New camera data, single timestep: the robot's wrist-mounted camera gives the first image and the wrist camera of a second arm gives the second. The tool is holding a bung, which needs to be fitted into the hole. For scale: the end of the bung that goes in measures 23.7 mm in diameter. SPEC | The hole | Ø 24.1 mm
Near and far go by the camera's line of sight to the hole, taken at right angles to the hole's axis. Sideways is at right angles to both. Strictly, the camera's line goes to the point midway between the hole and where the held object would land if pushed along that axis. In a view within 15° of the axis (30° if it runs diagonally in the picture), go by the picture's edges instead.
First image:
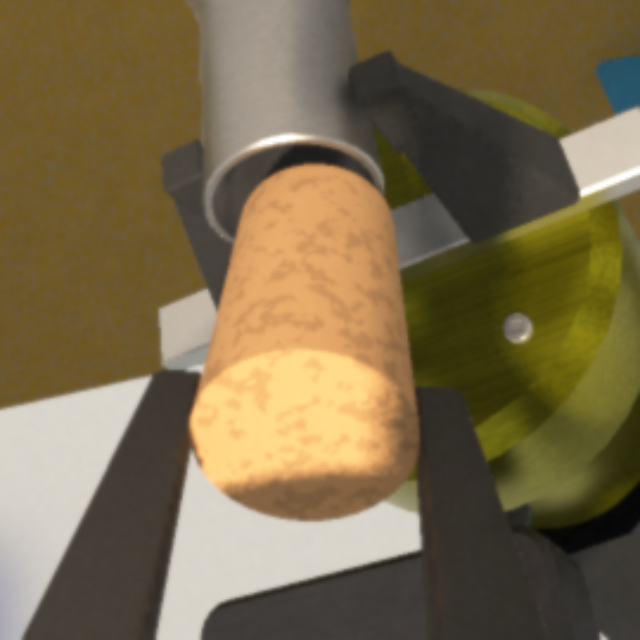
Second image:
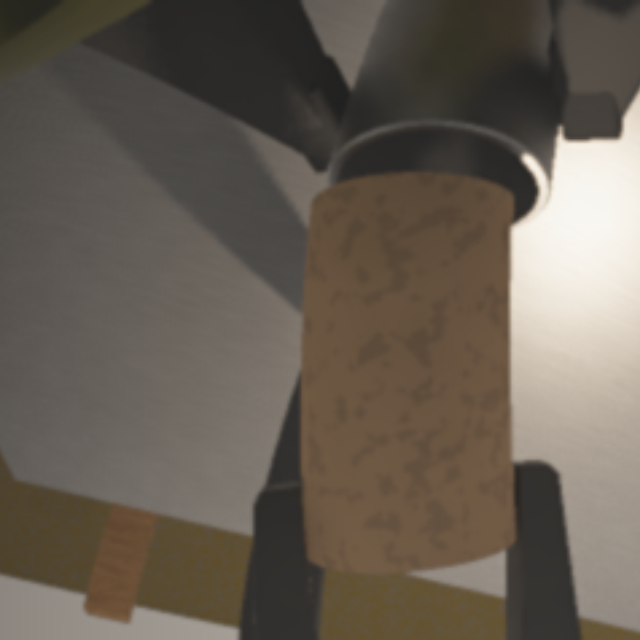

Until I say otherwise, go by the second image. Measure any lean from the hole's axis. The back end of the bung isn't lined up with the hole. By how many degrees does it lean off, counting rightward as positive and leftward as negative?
+6.2°

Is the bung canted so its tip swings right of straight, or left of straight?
Left

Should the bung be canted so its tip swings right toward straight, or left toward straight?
Right

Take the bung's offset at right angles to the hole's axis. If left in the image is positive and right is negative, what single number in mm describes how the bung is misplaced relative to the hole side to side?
+2.6 mm

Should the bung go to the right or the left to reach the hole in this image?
The right

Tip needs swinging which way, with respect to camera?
Away from the camera.

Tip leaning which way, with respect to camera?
Toward the camera.

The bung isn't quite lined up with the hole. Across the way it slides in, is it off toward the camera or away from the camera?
toward

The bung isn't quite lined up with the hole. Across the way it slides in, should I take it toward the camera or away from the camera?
away

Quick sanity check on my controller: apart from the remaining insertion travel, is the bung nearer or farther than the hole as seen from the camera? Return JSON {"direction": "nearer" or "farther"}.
{"direction": "nearer"}
